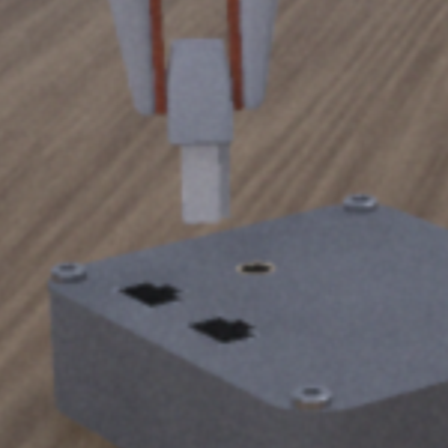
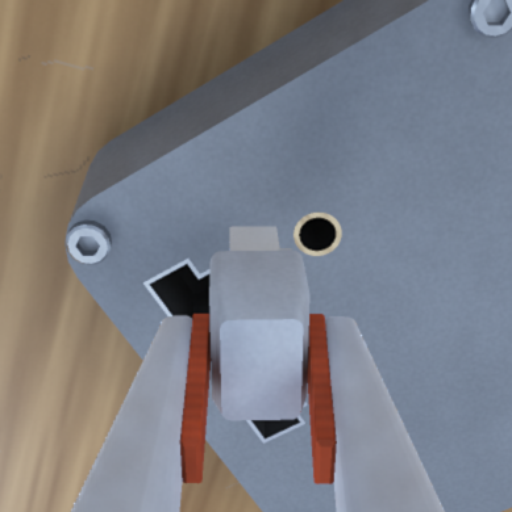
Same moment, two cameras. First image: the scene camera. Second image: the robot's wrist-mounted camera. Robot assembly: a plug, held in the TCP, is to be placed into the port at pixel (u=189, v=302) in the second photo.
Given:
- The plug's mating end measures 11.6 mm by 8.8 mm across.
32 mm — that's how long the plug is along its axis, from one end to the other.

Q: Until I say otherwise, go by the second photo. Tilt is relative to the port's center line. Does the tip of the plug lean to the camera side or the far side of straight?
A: It leans to the far side, by 5°.

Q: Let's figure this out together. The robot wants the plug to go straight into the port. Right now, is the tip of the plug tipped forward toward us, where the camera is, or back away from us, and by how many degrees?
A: Back away from us, 5 degrees.

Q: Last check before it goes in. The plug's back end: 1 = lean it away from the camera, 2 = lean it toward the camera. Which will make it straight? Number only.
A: 1

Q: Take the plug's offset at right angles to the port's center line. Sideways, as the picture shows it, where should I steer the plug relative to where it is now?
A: Further left

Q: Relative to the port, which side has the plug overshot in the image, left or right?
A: Right

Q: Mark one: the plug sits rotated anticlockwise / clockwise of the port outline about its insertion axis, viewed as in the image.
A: clockwise

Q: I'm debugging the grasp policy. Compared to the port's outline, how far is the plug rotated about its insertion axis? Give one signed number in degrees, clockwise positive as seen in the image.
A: 31°

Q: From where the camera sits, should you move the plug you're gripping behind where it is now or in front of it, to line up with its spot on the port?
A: Behind
